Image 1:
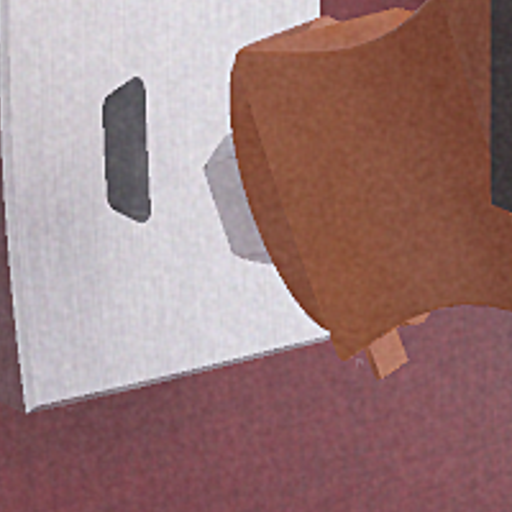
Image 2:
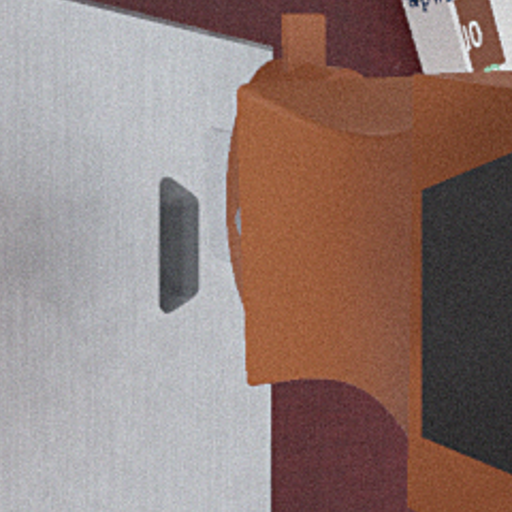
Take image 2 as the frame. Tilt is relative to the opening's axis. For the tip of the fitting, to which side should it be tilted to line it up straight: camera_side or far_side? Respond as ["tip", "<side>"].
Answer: ["tip", "camera_side"]
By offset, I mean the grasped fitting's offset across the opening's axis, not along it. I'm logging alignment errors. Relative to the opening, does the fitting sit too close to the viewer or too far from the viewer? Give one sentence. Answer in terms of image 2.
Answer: It sits too close to the viewer.
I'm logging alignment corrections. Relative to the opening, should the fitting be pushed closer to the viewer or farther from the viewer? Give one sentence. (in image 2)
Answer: It should be pushed farther from the viewer.
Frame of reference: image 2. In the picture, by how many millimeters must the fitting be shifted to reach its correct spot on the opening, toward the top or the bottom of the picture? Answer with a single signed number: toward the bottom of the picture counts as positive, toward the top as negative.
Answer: +5.8 mm
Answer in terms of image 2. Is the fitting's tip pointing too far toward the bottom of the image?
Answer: No
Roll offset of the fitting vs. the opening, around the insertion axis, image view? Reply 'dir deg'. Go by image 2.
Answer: ccw 12
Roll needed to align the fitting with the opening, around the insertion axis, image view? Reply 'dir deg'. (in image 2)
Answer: cw 12
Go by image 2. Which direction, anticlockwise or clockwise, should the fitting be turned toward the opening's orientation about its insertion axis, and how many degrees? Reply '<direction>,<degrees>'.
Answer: clockwise,12
